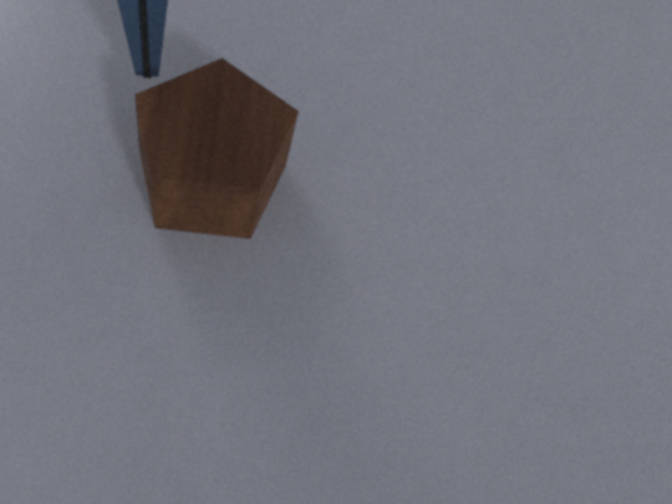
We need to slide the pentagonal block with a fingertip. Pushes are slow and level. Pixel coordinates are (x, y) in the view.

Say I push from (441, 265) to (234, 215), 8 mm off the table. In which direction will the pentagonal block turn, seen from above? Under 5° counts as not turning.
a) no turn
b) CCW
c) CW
c
